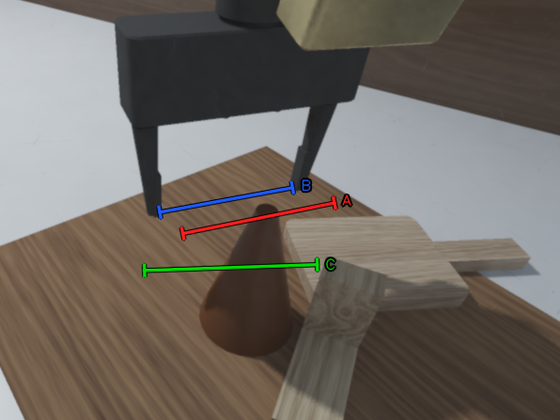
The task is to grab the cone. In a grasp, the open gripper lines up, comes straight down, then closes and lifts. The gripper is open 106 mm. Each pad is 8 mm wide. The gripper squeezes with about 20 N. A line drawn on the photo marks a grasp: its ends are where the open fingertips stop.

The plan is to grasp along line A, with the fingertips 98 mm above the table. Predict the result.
It's held firmly, and lifts cleanly.
